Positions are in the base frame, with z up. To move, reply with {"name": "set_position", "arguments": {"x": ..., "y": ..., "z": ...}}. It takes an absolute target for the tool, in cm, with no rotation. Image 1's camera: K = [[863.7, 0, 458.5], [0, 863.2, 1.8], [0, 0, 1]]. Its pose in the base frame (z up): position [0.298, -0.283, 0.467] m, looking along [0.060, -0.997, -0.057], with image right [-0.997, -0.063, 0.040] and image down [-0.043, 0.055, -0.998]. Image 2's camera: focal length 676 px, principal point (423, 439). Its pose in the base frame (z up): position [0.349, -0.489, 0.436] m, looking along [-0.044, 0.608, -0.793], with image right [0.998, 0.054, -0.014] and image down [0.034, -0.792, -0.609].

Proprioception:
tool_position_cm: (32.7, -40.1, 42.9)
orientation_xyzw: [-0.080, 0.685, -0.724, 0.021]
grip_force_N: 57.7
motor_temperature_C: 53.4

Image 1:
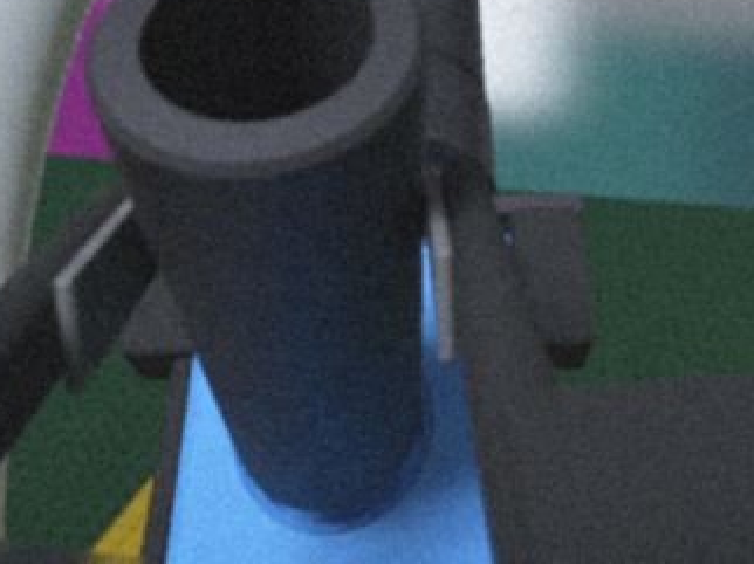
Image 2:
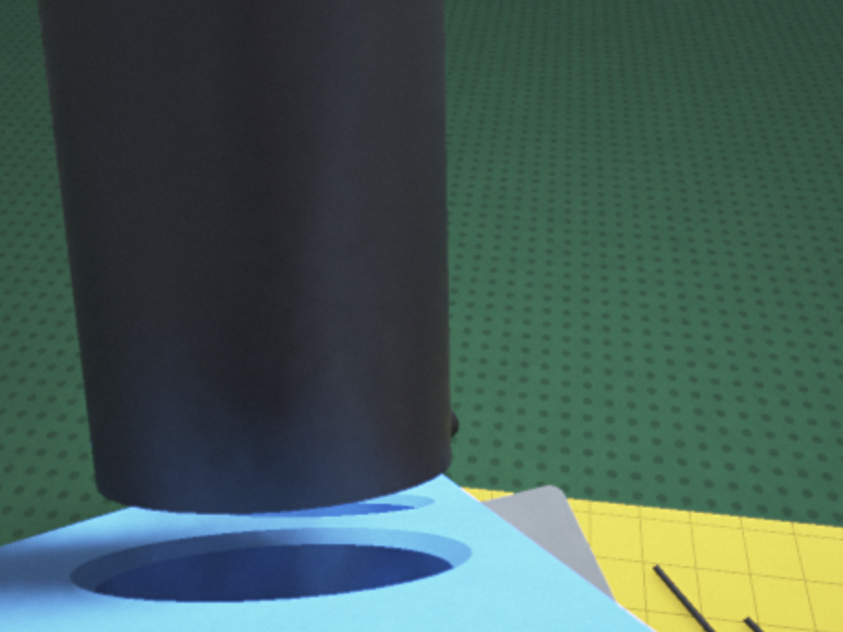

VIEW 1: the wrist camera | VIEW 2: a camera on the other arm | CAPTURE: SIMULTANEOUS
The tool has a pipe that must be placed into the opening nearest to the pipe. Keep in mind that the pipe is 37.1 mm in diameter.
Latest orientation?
[-0.080, 0.685, -0.724, 0.021]
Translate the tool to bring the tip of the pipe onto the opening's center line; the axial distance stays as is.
{"name": "set_position", "arguments": {"x": 32.7, "y": -40.1, "z": 42.9}}
